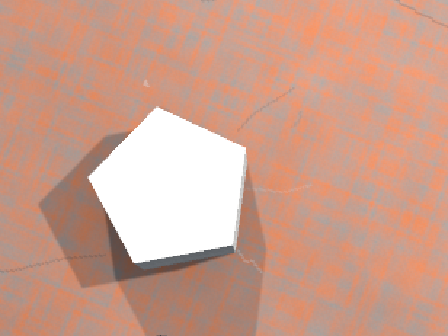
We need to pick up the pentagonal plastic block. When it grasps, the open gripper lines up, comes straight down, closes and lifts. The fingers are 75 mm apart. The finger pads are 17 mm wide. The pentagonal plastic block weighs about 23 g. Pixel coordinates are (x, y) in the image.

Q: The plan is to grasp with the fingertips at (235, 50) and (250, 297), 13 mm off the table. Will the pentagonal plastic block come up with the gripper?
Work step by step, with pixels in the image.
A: Way in: clear.
The fingers overlap it by 5 mm from their tips.
Width at the pads: 33 mm
Once gripped, the pads press on it about 20° from head-on.
Weight: about 23 g
Center of mass: (175, 193), 17 mm horizontally from the middle of where it's gripped
The pads can hold that.
Answer: Yes.
